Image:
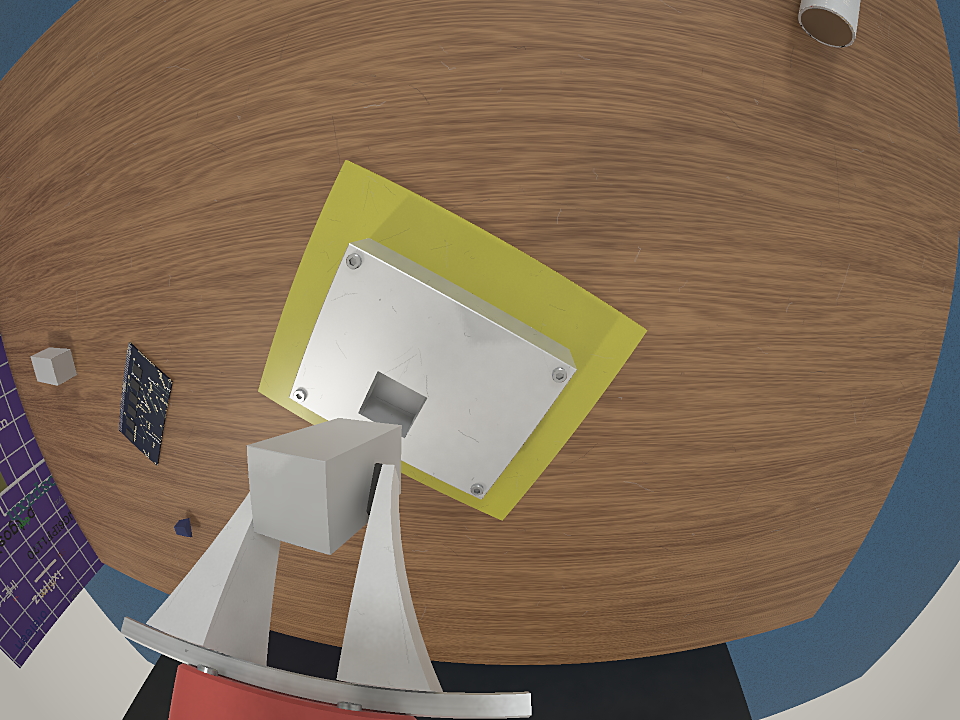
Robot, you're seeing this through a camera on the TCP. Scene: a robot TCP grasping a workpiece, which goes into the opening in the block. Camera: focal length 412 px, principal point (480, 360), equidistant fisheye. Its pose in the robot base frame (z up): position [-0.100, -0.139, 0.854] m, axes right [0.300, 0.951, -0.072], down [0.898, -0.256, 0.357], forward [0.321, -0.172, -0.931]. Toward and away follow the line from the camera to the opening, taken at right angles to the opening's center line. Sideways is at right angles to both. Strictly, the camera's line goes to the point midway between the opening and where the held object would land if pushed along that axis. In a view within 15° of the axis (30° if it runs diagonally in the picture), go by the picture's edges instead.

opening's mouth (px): (391, 405)
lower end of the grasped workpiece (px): (369, 455)
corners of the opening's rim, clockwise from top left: (377, 370), (427, 397), (404, 438), (357, 413)
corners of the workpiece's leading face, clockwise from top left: (339, 417), (402, 425), (401, 493), (339, 482)
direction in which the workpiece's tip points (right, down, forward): [0.18, -0.02, 0.98]
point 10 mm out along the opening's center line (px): (385, 416)
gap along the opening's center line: 48 mm
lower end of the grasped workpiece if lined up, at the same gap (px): (356, 467)
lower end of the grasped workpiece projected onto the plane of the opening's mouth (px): (402, 394)

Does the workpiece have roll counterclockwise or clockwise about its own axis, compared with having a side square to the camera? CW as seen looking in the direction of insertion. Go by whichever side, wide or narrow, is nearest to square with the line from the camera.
clockwise

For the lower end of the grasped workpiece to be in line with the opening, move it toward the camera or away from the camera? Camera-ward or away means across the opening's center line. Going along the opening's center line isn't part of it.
away

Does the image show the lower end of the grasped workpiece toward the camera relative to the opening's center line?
yes

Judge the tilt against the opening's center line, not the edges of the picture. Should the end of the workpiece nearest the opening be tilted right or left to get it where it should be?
left

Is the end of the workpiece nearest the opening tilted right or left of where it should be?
right

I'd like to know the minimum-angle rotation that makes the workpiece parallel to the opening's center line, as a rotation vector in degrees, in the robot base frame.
[0, 20, 0]

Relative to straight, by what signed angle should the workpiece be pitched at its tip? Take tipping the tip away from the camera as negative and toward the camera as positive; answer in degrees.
+14°

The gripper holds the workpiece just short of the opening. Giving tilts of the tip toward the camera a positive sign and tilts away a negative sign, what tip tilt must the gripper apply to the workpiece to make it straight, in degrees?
+14°

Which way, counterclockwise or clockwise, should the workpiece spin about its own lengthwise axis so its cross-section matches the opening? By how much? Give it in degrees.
clockwise, 29 degrees

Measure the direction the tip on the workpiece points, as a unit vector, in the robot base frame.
[0.35, 0.01, -0.94]

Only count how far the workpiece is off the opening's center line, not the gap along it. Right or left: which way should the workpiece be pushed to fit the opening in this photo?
It should be pushed to the left.

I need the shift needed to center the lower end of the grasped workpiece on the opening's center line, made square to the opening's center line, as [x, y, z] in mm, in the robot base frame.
[3.9, -7.1, 0.0]
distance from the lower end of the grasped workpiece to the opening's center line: 8 mm
